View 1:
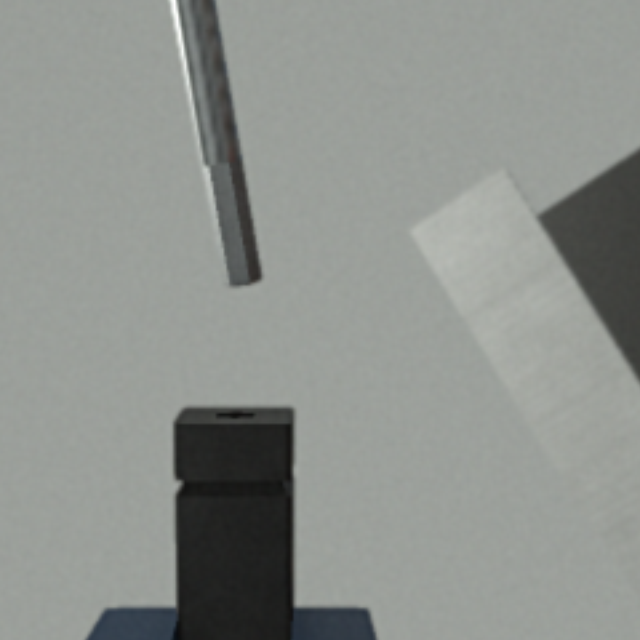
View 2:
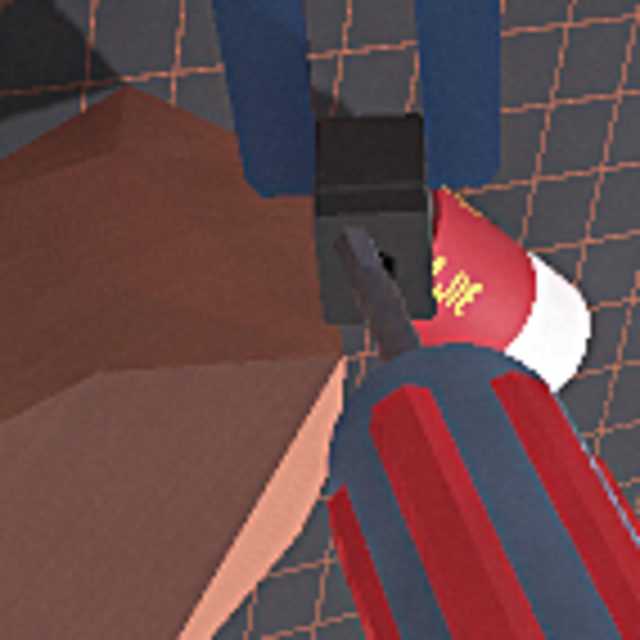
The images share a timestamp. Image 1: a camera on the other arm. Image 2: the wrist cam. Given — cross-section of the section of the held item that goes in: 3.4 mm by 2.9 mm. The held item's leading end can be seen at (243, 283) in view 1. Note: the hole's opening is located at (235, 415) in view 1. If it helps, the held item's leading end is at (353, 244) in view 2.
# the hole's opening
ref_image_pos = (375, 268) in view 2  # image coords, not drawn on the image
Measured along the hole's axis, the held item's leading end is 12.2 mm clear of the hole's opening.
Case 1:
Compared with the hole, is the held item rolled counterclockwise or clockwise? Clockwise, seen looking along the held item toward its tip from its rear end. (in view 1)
Counterclockwise

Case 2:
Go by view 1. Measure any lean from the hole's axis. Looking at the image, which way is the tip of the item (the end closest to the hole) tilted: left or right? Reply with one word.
right

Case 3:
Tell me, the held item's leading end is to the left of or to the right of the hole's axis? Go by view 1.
Right

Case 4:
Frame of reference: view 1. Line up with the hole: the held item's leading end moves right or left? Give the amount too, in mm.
Left, 0.8 mm

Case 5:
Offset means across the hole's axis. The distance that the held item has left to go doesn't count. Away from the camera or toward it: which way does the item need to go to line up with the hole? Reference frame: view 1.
away
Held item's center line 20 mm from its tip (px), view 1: (200, 36)
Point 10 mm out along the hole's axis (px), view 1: (234, 303)
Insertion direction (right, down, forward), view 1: [0.00, 0.98, 0.20]
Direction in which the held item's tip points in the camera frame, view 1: [0.16, 0.95, 0.28]
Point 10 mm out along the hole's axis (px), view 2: (376, 317)
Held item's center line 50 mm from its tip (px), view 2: (460, 478)
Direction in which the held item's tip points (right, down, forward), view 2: [-0.30, -0.45, 0.84]
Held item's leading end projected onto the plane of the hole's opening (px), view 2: (353, 185)
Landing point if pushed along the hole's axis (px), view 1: (244, 428)

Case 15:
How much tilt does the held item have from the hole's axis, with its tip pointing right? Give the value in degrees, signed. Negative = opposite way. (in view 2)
-9

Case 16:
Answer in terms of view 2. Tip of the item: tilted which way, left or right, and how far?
9° to the left
